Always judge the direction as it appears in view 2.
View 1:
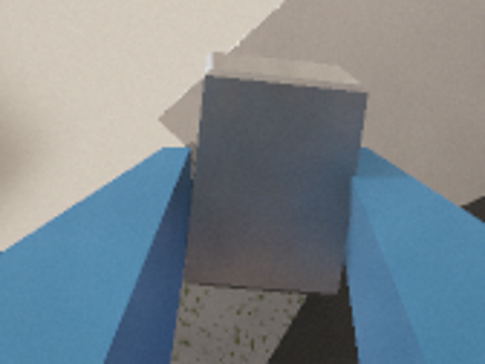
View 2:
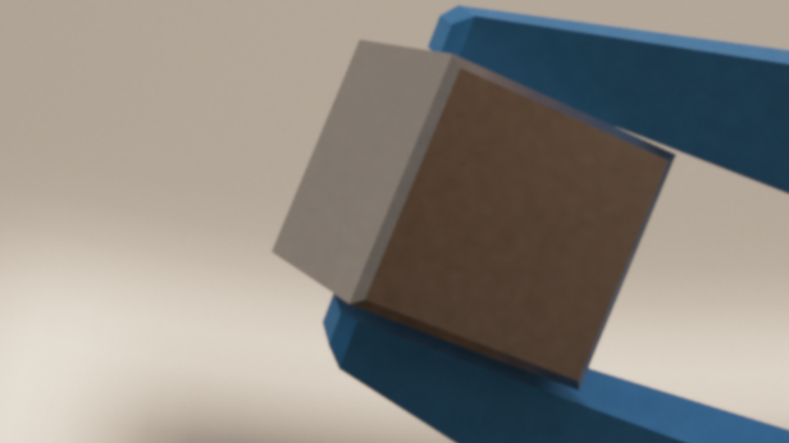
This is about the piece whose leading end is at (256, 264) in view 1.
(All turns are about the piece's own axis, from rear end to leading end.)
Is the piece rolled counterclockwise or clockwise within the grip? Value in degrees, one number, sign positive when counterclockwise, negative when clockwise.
-4
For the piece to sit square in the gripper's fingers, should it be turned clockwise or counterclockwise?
Counterclockwise
